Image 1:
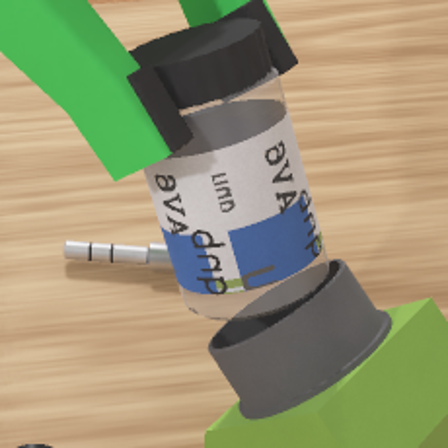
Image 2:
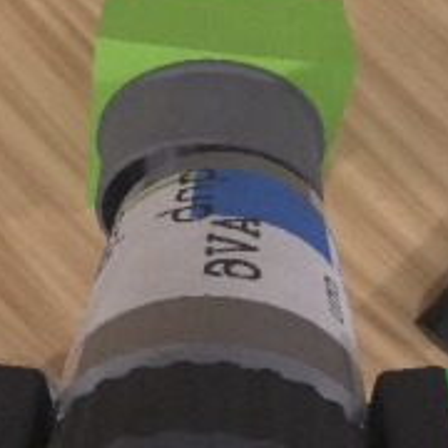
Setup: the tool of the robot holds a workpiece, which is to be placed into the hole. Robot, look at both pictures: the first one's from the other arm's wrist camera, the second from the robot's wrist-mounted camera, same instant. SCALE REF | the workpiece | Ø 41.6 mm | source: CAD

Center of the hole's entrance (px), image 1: (275, 304)
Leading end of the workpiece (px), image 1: (257, 286)
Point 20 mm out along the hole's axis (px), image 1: (235, 244)
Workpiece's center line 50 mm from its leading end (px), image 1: (209, 119)
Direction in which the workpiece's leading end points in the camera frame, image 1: [0.28, 0.93, 0.24]
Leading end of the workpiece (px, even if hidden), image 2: (223, 243)
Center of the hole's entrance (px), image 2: (209, 217)
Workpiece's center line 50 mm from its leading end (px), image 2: (211, 421)
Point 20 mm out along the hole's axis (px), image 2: (207, 300)
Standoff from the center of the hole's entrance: 7.2 mm
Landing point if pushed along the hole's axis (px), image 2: (223, 215)
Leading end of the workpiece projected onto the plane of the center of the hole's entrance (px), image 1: (271, 308)
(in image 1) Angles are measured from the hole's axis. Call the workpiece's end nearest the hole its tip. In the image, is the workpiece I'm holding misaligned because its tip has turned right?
No
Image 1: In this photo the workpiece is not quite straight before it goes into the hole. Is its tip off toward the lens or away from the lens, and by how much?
Away from the lens, 15.2°
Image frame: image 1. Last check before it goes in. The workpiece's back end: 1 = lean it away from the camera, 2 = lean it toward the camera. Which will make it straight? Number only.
1
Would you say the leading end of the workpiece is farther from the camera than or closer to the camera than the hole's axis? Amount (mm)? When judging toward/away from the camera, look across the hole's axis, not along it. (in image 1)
Closer, 2.4 mm
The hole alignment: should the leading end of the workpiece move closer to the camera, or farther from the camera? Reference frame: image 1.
Farther
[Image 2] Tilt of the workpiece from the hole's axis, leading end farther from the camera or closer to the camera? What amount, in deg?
Farther, 22.0 degrees
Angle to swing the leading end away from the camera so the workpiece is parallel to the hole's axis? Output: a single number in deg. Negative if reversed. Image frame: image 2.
-22.0
